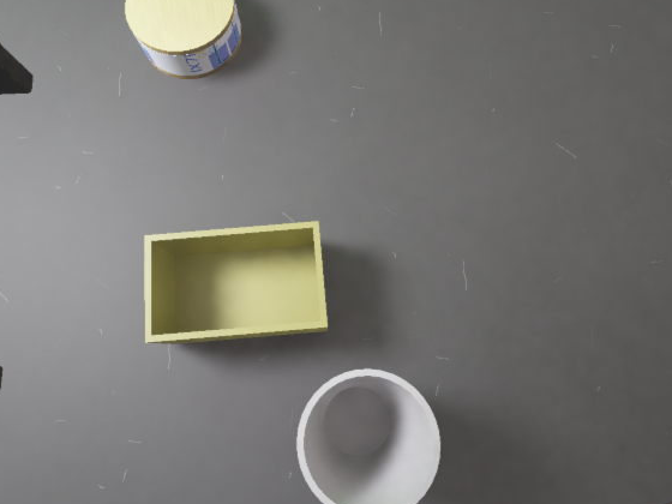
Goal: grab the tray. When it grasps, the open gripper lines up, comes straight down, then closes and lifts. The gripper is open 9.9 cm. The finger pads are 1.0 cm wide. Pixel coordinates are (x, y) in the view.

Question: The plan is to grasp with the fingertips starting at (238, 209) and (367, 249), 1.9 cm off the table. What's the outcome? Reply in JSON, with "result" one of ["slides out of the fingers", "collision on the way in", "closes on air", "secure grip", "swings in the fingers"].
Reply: {"result": "slides out of the fingers"}
